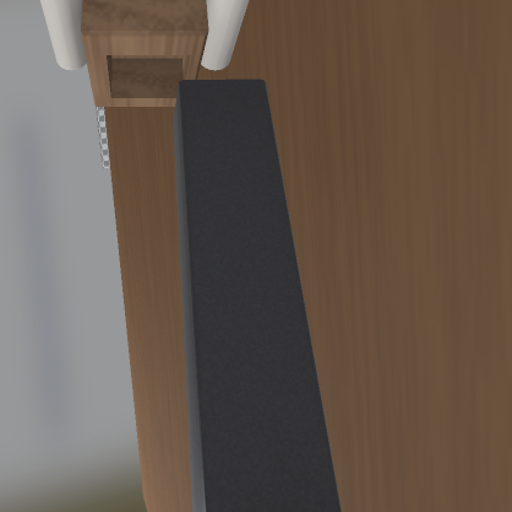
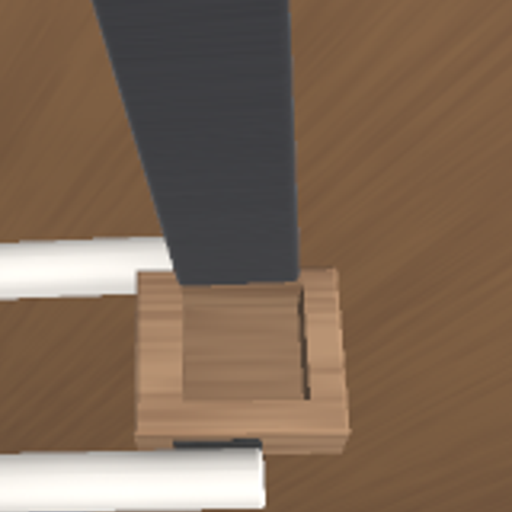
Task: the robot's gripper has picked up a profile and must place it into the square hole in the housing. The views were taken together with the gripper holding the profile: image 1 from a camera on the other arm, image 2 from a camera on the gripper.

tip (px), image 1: (215, 103)
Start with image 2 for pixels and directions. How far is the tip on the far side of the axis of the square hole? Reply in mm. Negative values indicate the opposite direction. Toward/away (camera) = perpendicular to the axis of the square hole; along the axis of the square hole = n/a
24.7
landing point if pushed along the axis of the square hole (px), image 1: (213, 76)
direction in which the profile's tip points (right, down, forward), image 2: [0.12, 0.48, 0.87]
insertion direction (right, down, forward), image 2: [0.05, 0.48, 0.87]
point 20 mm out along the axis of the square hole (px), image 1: (149, 125)
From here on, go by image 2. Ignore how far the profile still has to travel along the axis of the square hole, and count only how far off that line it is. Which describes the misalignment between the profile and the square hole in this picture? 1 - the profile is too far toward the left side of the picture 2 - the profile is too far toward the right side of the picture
1
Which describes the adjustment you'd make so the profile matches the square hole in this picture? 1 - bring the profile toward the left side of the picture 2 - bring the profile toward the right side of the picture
2
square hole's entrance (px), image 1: (148, 78)
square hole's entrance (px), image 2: (244, 339)
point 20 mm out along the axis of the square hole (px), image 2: (245, 311)
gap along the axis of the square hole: 11.7 mm
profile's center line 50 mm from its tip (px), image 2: (221, 131)
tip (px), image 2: (236, 227)
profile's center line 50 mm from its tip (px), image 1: (230, 236)
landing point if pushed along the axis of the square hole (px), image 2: (235, 245)
